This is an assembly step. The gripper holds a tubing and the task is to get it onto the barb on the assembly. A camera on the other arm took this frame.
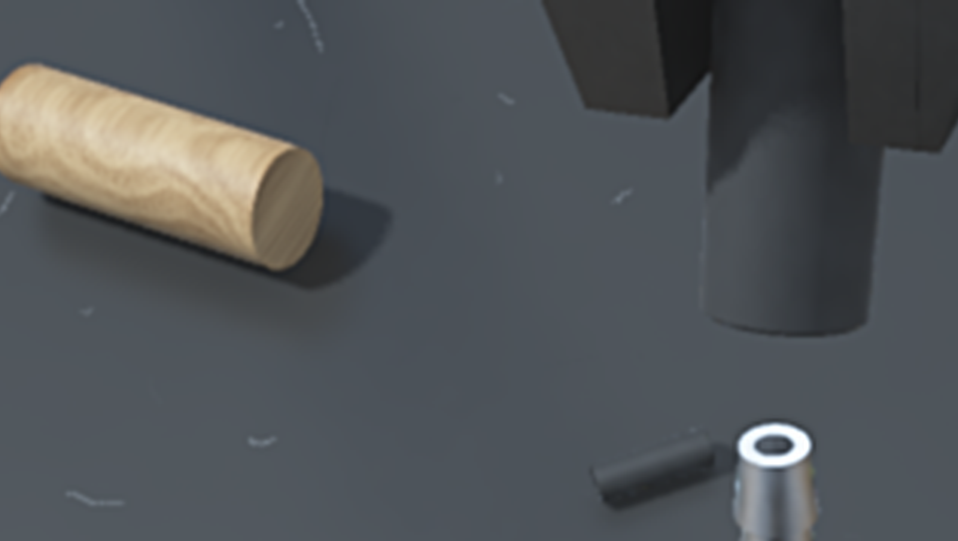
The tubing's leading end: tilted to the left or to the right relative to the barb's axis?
Left
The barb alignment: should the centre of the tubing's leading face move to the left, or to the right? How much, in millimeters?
Left, 0.8 mm
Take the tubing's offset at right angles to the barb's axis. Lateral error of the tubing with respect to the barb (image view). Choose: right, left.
Right
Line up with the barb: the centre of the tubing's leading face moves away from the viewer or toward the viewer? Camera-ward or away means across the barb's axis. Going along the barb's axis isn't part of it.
Away
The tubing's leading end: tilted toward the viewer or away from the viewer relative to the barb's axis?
Toward
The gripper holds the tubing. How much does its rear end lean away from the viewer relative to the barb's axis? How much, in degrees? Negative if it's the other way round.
16
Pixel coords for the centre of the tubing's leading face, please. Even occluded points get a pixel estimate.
(784, 316)
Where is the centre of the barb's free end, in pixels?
(774, 445)
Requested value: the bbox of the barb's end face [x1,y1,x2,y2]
[740, 426, 808, 465]
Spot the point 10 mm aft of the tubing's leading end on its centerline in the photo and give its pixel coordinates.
(798, 115)
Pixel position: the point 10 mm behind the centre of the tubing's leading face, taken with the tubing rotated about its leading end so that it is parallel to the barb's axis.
(779, 132)
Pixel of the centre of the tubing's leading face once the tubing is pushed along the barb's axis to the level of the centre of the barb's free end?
(788, 462)
